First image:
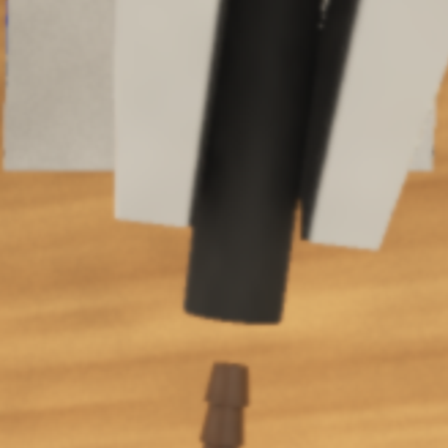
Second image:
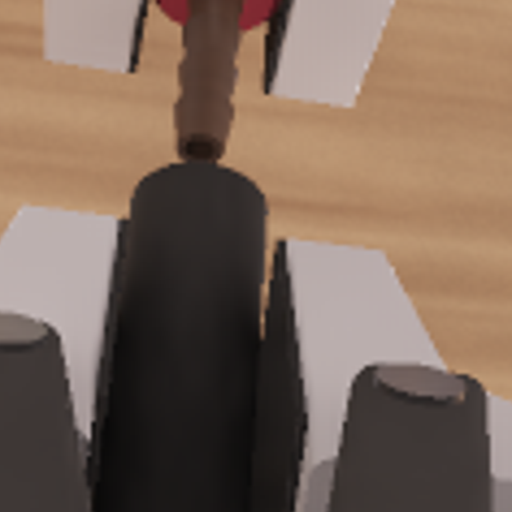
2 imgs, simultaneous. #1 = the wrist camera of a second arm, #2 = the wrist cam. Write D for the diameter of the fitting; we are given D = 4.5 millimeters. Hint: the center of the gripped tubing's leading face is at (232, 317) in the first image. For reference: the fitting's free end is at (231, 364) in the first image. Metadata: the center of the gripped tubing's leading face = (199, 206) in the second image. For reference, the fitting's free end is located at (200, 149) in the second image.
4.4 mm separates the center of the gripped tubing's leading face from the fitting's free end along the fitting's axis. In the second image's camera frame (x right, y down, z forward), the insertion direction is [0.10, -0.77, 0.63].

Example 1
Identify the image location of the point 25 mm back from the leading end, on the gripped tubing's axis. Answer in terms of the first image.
(265, 47)

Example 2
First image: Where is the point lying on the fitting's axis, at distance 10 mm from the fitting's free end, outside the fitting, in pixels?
(244, 259)

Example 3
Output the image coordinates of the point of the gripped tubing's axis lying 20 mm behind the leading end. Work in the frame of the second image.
(177, 434)

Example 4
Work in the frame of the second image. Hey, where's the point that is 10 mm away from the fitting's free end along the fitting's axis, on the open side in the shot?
(189, 259)

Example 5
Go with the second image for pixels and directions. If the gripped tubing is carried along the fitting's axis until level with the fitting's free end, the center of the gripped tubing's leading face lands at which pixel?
(204, 159)

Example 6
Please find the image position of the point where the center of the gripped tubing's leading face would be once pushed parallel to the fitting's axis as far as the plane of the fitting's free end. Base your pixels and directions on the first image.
(226, 363)

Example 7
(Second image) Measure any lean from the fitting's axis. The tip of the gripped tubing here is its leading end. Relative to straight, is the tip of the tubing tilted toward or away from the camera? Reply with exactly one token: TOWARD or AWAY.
AWAY

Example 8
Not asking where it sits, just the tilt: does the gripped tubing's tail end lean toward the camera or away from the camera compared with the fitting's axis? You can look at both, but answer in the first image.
Toward

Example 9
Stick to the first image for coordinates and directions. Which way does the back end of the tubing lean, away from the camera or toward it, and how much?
Toward the camera, 3 degrees.
